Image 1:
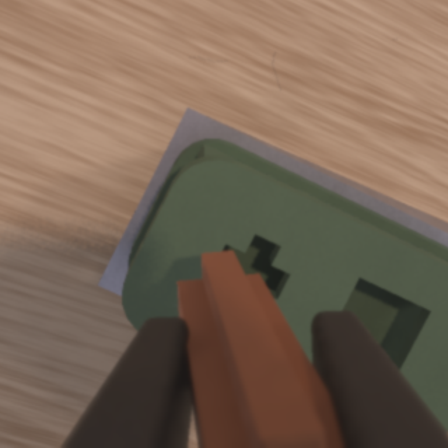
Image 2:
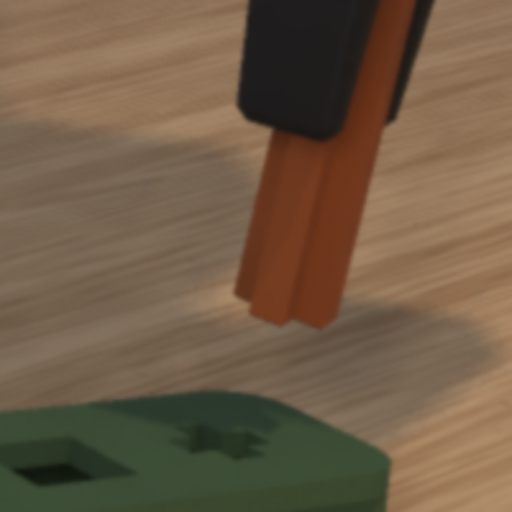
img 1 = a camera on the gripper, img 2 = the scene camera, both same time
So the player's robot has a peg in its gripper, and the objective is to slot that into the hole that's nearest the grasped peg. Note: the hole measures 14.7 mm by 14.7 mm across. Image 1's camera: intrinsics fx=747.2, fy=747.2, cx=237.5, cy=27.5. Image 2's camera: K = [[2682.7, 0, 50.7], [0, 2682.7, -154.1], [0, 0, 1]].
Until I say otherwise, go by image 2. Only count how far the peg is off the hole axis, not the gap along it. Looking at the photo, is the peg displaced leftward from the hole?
No

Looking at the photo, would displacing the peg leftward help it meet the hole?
Yes

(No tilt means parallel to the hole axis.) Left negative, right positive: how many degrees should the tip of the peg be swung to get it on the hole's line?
7°

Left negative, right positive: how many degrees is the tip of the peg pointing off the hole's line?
-7°

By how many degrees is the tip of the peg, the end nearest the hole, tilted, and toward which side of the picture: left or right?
7° to the left

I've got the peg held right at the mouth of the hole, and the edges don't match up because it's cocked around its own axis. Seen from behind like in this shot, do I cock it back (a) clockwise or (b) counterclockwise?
a

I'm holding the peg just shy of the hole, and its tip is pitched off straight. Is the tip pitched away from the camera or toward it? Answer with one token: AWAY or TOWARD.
AWAY

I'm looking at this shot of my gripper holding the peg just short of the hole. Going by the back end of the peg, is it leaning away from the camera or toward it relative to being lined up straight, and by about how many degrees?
Toward the camera, 7°

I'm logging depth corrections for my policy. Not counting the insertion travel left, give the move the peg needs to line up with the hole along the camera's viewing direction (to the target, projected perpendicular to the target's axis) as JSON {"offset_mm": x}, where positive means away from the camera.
{"offset_mm": -4.9}
